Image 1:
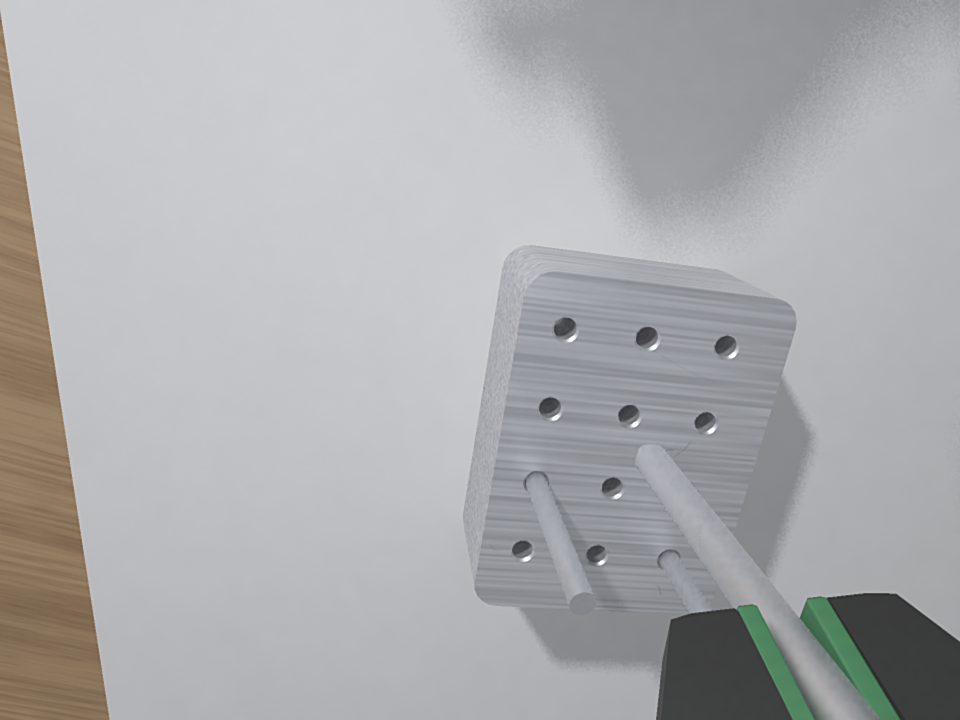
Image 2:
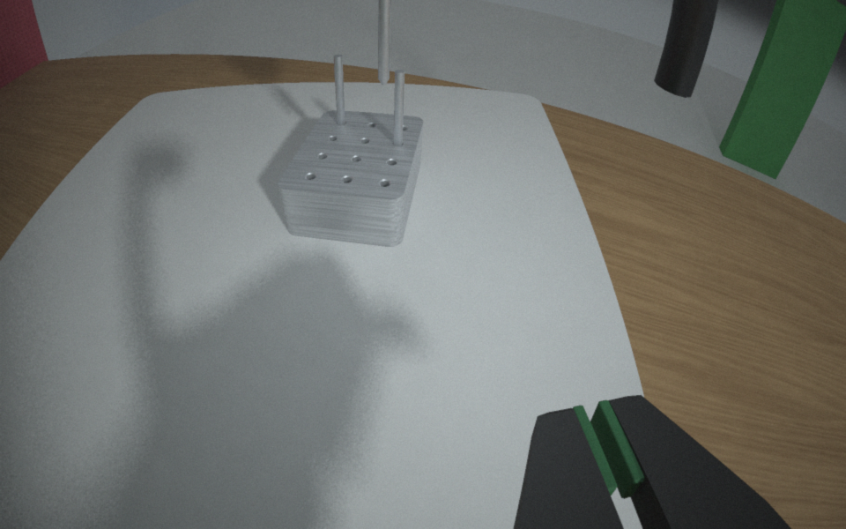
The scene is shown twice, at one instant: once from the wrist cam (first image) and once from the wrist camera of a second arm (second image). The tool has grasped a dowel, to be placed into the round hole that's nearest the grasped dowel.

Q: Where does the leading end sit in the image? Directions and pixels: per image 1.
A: (644, 450)
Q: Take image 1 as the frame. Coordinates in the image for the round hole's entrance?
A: (565, 329)
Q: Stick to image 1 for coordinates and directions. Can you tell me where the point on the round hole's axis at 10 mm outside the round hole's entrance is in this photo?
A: (575, 341)
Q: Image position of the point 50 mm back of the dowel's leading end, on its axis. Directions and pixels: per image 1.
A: (799, 659)
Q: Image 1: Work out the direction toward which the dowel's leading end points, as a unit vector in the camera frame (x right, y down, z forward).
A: [-0.12, -0.33, 0.94]
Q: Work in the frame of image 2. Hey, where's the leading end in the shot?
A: (383, 84)
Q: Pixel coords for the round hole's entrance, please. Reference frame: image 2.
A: (384, 183)
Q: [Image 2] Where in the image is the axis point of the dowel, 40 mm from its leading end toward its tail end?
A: (384, 5)
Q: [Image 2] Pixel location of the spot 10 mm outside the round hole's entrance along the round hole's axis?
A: (384, 168)
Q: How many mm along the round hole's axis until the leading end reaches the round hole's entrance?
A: 56.9 mm
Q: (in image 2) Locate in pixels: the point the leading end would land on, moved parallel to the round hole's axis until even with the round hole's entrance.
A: (383, 177)
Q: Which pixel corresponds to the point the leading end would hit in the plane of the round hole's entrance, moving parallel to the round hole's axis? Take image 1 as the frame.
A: (568, 347)
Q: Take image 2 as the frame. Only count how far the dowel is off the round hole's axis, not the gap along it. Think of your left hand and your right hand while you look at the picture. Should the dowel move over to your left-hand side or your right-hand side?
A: It should move over to the right-hand side.
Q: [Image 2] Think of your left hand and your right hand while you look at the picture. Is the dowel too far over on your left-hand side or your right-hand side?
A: It's too far over on the left-hand side.
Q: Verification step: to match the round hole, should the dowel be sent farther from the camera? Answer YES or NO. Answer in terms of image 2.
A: NO
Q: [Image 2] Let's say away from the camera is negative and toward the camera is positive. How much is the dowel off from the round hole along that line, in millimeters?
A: -4.9 mm
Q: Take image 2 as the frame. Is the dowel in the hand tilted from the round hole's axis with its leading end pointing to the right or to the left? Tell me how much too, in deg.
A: 0.0°
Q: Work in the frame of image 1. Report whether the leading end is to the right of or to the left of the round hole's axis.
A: Right
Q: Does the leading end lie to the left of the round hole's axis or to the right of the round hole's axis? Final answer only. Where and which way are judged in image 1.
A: Right
